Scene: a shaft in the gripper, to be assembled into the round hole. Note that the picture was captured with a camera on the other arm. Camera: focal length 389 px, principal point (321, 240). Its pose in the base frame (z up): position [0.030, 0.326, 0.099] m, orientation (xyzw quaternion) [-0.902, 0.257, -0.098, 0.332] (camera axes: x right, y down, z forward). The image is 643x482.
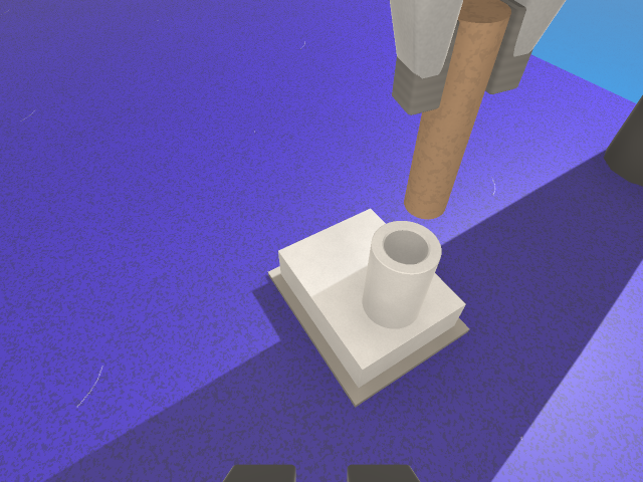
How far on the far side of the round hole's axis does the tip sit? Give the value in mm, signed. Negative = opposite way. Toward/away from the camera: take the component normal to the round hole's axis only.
4.4
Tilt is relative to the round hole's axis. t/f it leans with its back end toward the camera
true
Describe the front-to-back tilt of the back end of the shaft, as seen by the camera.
Leaning toward the camera
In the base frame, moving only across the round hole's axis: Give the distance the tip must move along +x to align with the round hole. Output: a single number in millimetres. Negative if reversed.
-5.1
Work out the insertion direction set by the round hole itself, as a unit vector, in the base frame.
[0.00, 0.00, -1.00]
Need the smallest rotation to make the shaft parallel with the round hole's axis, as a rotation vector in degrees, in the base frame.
[-2, 3, 0]
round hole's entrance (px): (406, 245)
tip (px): (424, 203)
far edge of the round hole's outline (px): (410, 230)
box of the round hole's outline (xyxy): [384, 229, 428, 263]
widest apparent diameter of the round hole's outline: 45 px
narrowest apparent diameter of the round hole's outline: 33 px
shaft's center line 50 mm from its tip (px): (455, 87)
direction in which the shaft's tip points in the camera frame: [0.03, 0.61, 0.79]
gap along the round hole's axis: 22.0 mm
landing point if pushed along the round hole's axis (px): (414, 239)
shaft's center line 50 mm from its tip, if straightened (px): (459, 83)
